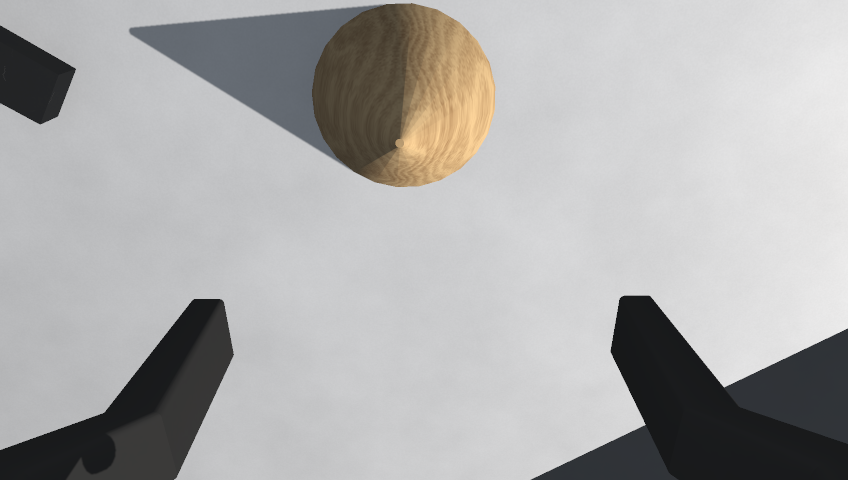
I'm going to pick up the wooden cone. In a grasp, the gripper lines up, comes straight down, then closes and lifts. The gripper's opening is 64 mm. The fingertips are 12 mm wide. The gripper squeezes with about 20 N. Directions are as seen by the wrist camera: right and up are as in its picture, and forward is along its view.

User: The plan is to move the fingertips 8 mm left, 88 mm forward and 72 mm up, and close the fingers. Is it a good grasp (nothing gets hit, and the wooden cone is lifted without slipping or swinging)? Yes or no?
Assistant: No

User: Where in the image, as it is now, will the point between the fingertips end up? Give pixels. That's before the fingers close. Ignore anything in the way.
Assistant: (396, 60)

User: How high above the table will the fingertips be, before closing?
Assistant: 40 mm

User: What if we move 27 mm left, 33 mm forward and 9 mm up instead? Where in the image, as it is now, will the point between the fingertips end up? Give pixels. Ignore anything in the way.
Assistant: (299, 263)

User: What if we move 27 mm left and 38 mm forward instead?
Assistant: (305, 302)

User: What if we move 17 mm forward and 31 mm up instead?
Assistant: (422, 158)

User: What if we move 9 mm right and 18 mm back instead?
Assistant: (491, 346)

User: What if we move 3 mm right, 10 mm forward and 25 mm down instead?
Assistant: (436, 455)

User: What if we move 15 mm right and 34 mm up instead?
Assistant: (509, 123)
